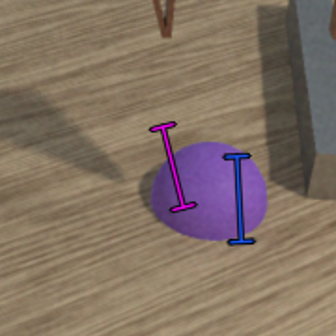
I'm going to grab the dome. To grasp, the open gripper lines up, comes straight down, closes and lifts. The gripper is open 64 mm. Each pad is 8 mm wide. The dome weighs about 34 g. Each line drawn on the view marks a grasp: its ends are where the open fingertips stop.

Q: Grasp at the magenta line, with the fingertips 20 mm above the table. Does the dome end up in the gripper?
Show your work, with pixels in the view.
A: Open fingertips: [162, 126] and [183, 207]
Way in: clear.
The fingers overlap it by 6 mm from their tips.
They only catch its edge, so the first finger pushes it aside.
Answer: No
